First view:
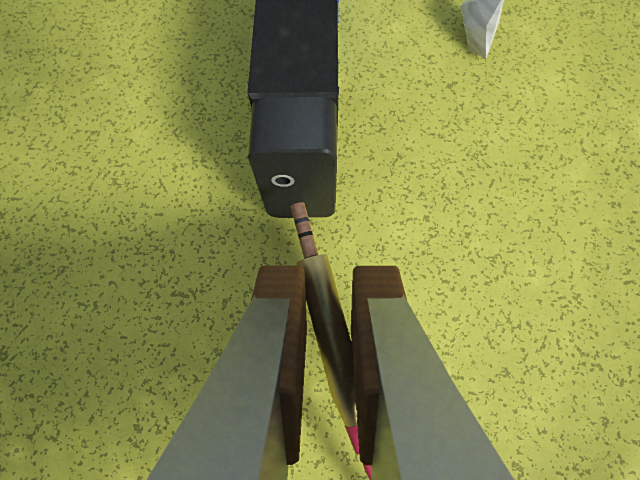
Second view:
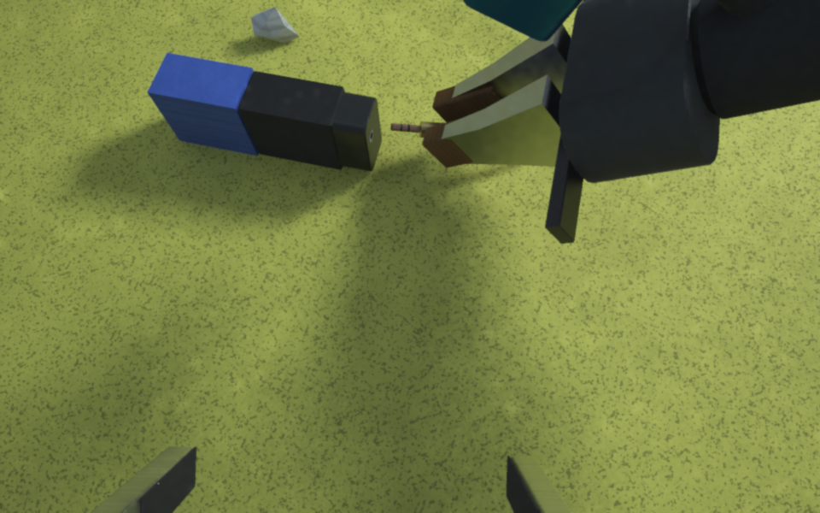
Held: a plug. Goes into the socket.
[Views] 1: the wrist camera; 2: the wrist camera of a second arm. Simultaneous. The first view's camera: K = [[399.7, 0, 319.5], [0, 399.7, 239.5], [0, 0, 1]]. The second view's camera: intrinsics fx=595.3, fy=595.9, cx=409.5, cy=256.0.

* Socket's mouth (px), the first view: (282, 180)
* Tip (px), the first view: (296, 203)
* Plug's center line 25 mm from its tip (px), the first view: (324, 304)
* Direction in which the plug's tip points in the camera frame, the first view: [-0.26, -0.95, 0.16]
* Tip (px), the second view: (390, 126)
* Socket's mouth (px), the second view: (371, 135)
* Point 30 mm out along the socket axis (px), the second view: (433, 147)
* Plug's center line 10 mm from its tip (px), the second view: (412, 128)
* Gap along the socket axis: 8.6 mm
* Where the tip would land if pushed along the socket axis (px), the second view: (373, 123)
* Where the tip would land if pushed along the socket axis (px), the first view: (297, 172)
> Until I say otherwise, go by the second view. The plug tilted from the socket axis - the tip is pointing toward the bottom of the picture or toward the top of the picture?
Down
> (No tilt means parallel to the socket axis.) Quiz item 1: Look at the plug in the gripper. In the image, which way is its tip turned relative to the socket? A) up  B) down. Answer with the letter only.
B
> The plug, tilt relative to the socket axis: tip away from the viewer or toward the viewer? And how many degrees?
18.7 degrees toward
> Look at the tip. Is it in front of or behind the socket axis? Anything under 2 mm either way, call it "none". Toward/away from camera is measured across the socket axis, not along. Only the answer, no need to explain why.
none
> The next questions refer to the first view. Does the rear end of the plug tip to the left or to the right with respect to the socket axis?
Right
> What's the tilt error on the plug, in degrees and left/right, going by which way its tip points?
16.3° left
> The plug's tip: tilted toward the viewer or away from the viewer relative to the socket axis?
Toward
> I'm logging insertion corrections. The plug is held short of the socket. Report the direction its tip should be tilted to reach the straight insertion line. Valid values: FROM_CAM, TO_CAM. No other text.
FROM_CAM
